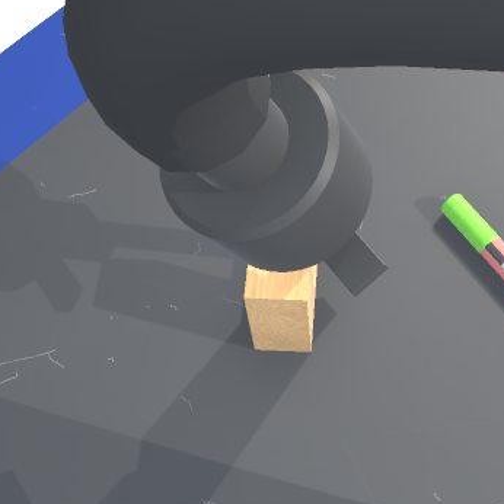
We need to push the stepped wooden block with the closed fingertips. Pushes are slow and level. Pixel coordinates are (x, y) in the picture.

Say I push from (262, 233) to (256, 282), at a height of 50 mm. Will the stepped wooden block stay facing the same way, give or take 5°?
No.
